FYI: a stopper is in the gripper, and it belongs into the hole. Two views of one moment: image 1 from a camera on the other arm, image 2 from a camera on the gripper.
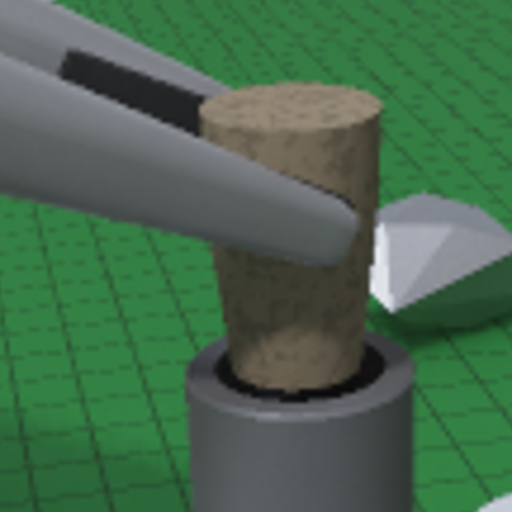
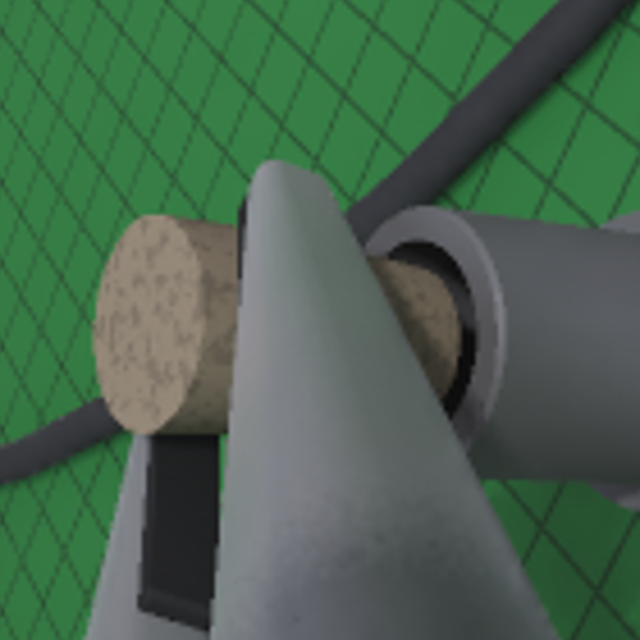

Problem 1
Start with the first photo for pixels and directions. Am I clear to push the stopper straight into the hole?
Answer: Yes. It's lined up and straight, so guide it straight in.
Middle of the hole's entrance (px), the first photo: (299,365)
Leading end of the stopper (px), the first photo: (296,363)
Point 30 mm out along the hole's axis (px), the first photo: (293,14)
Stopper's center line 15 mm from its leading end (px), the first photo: (292,192)
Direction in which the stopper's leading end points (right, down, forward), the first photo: [-0.03, 0.86, 0.52]
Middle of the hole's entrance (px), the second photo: (412,338)
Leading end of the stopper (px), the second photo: (411,342)
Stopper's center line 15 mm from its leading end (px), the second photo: (238,329)
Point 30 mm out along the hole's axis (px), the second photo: (44,308)
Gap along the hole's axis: 0.2 mm
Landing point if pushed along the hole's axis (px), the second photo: (413,342)
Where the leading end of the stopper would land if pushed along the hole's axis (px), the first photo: (296,365)
